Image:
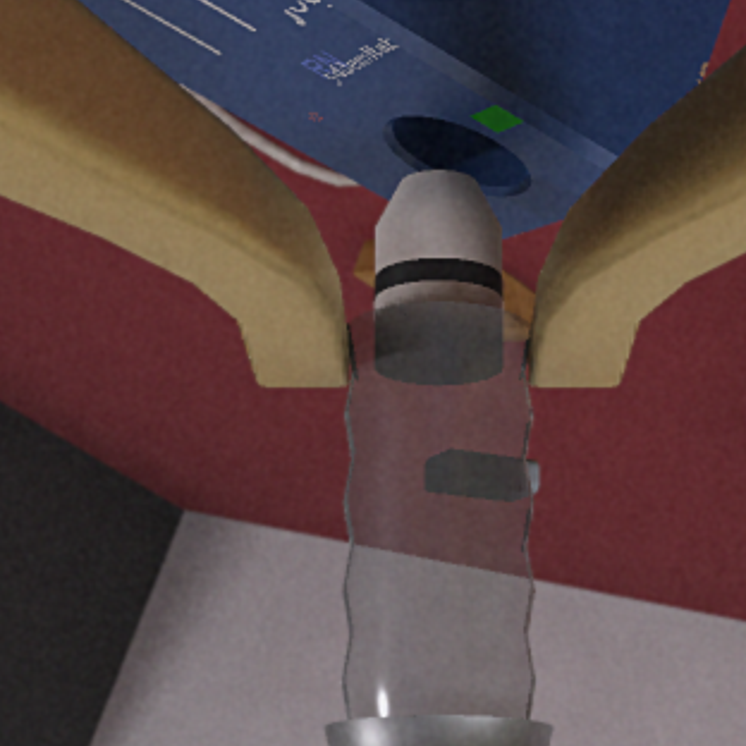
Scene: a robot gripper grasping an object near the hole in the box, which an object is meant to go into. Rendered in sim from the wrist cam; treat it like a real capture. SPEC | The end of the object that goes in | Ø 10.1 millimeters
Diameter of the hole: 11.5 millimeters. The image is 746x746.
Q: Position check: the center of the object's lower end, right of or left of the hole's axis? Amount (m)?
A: 0.0006 m left
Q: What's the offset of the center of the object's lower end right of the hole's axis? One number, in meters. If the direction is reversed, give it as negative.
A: -0.0006
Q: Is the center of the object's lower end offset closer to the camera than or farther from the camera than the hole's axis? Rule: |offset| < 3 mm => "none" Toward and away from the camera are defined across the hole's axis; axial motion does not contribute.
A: none
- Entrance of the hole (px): (456, 157)
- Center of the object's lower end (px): (438, 185)
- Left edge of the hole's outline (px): (390, 131)
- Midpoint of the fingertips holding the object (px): (438, 368)
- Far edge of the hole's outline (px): (447, 182)
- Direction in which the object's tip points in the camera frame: [0.00, -0.97, 0.23]
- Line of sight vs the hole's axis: 68°
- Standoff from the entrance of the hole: 0.0027 m
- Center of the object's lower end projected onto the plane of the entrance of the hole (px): (450, 155)
